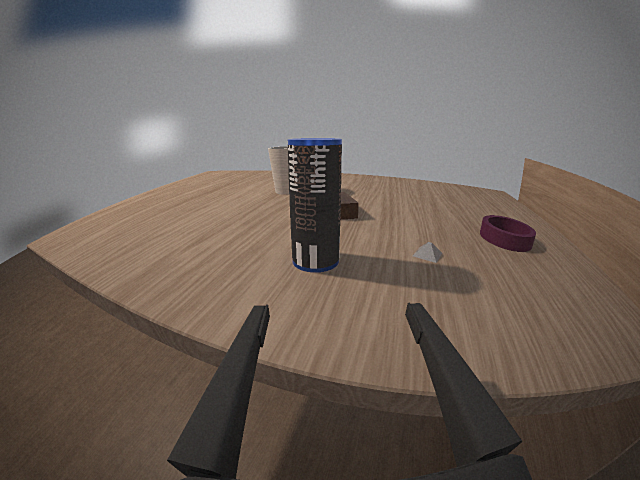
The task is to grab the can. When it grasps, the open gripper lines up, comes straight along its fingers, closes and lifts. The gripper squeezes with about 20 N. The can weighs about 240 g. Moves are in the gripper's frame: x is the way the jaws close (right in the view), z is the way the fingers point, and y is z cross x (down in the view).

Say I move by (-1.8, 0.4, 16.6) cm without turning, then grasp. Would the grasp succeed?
Yes

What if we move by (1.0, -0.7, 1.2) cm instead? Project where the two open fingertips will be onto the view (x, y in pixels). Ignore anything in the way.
(289, 287) and (419, 285)

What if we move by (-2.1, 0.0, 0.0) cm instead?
(231, 308) and (368, 310)

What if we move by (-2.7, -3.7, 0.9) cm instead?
(215, 241) and (360, 241)

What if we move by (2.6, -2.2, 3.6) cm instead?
(316, 246) and (432, 245)
